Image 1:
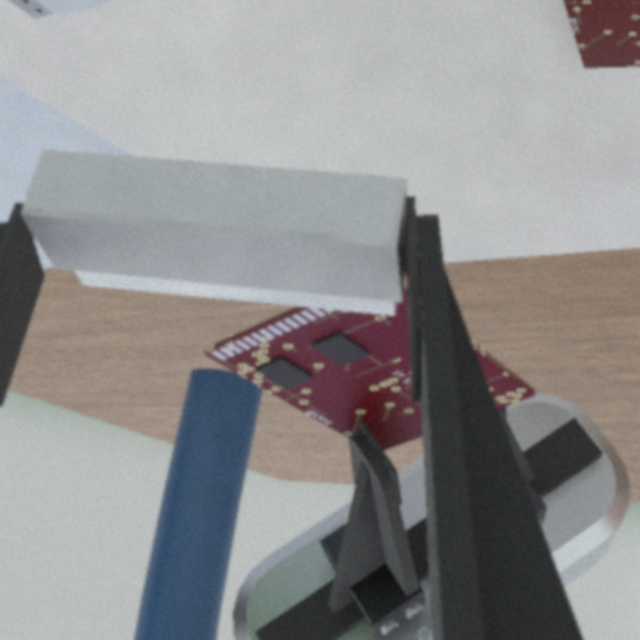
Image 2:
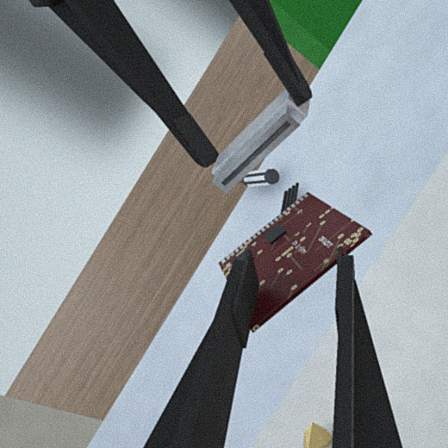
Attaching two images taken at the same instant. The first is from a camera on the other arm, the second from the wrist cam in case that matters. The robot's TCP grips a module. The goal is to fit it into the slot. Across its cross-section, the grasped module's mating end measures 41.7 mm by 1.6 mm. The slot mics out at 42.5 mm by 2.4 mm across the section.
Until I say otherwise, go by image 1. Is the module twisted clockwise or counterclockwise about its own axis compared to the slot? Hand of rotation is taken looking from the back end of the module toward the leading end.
clockwise
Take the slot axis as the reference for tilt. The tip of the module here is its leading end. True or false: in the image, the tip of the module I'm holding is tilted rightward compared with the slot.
False
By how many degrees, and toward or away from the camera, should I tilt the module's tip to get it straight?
15 degrees, toward the camera.
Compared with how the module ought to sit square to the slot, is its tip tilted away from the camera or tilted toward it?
Away from the camera
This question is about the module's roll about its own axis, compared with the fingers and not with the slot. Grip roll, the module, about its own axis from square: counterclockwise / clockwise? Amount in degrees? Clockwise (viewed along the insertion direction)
32 degrees counterclockwise
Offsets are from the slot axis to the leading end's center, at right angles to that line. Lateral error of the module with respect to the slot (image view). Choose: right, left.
Right
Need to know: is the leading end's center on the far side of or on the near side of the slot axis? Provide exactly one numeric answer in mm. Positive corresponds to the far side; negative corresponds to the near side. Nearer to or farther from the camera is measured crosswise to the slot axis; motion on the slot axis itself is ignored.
10.9
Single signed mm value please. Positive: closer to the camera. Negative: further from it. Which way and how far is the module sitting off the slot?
-10.9
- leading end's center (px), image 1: (288, 312)
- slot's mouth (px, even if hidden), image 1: (240, 277)
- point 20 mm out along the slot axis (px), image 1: (260, 333)
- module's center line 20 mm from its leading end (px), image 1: (351, 355)
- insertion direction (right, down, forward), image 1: [-0.08, -0.53, -0.84]
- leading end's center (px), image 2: (264, 228)
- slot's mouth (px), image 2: (254, 155)
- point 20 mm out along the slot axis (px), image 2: (246, 181)
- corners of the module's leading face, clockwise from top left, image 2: (218, 262), (307, 192), (309, 195), (221, 265)
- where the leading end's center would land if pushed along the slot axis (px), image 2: (277, 173)
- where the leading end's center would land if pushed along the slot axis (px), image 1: (257, 208)
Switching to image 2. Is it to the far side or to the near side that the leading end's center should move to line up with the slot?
near side
